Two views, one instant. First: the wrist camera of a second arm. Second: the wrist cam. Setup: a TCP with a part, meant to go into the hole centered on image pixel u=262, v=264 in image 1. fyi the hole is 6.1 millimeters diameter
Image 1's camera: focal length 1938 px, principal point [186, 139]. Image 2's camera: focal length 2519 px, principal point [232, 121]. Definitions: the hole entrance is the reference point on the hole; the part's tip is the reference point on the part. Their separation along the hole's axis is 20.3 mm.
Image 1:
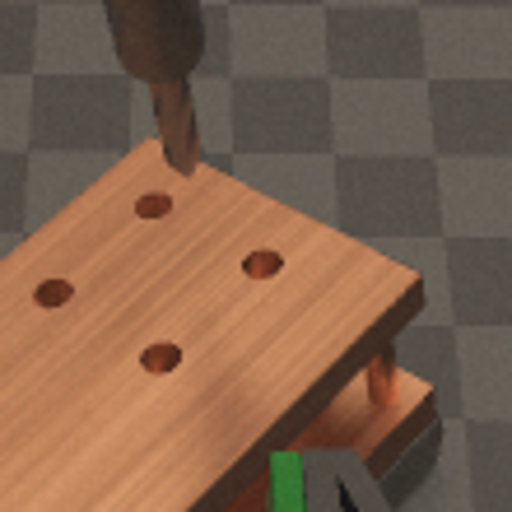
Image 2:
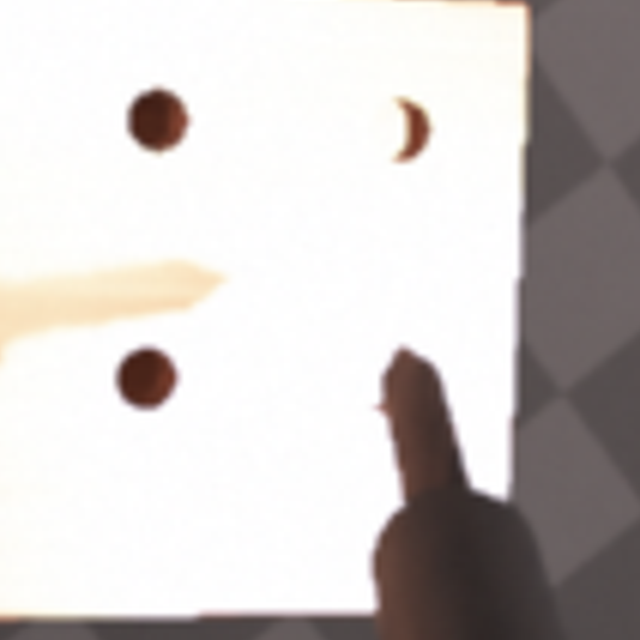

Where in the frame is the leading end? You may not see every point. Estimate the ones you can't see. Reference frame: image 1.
[188, 177]
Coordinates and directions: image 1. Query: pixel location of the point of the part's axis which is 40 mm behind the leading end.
[159, 37]
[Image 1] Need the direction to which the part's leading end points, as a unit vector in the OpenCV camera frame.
[0.09, 0.45, 0.89]
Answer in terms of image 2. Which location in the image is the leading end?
[402, 346]
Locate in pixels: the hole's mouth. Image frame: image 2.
[390, 381]
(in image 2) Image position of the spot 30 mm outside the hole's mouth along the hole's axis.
[520, 426]
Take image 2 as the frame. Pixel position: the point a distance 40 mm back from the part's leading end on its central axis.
[456, 573]
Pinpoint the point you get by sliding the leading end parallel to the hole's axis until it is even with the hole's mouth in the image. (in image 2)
[323, 323]
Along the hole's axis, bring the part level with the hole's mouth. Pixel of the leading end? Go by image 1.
[208, 276]
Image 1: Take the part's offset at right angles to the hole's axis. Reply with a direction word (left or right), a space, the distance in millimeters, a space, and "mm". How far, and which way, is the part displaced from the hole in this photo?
left 8 mm
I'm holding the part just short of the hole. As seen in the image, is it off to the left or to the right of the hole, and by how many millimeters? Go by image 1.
To the left, 8 mm
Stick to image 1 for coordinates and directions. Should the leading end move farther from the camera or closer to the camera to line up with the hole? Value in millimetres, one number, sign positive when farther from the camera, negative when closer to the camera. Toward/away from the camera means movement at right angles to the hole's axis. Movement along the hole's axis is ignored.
0
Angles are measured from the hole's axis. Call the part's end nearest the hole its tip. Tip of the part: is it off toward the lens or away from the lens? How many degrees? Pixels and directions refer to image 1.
Away from the lens, 21.3°
